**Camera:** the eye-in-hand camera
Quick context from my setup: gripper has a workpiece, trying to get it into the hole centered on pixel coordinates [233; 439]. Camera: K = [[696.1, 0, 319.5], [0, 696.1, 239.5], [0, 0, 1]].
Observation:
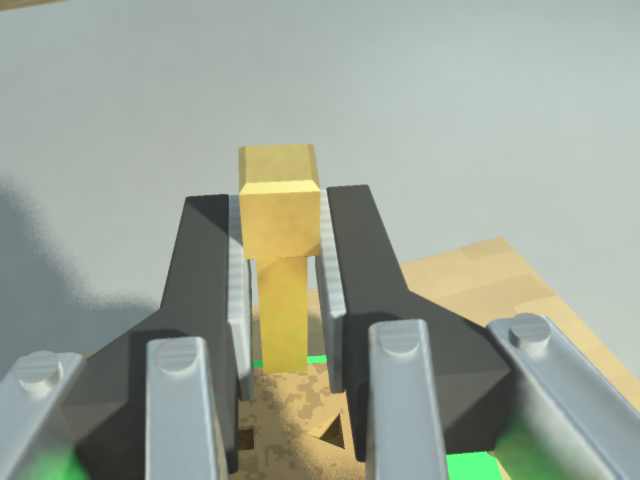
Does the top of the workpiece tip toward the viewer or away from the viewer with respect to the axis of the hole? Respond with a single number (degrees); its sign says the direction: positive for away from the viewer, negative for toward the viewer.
-1

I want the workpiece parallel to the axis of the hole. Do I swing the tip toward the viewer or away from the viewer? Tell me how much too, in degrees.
Toward, 1 deg

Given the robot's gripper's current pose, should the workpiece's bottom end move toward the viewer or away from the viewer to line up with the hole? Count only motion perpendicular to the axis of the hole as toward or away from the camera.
Away

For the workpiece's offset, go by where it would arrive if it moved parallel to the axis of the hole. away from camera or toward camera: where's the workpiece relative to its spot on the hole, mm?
toward camera, 3.2 mm

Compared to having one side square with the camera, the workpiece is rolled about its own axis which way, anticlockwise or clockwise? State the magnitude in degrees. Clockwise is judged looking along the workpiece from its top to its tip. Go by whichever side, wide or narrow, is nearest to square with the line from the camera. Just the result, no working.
Anticlockwise, 1 deg
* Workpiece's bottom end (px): [284, 362]
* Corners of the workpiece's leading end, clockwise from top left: [262, 354], [305, 351], [307, 371], [263, 373]
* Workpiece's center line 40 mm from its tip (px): [278, 176]
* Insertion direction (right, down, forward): [0.00, 0.76, 0.65]
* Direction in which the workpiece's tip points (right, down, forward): [-0.01, 0.75, 0.66]
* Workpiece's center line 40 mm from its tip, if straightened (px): [276, 172]
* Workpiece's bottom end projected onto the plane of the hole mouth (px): [288, 446]
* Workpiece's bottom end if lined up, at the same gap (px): [222, 355]
